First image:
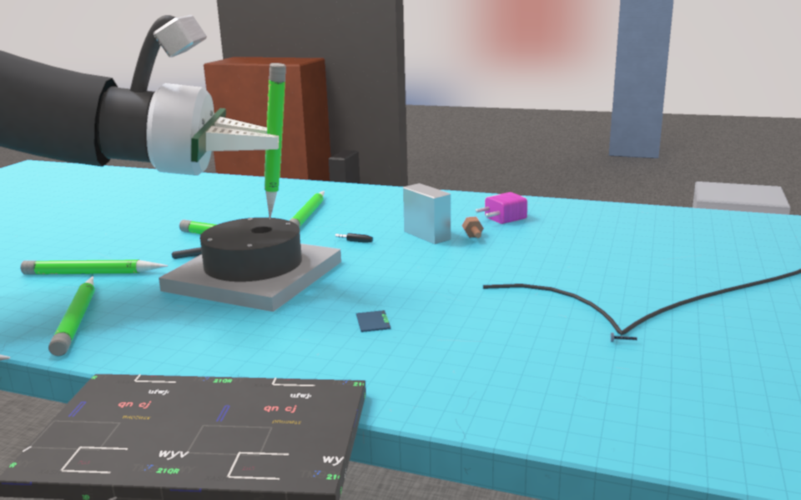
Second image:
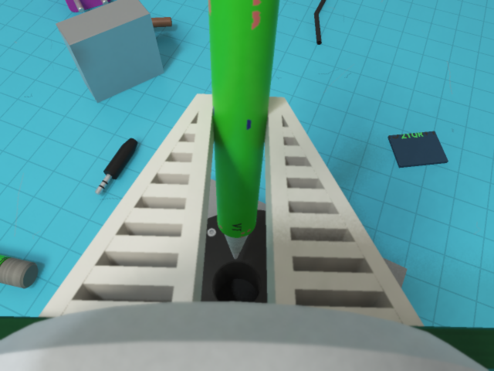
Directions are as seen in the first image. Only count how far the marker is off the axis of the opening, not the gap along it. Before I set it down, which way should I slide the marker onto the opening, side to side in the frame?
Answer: Left

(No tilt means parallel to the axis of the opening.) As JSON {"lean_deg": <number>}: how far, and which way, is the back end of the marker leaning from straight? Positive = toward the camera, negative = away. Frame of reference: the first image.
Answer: {"lean_deg": 3}

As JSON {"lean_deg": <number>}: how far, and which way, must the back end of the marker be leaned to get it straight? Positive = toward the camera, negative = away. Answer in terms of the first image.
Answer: {"lean_deg": -3}

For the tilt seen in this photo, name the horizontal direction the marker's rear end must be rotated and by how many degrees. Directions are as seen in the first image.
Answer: Left, 8°
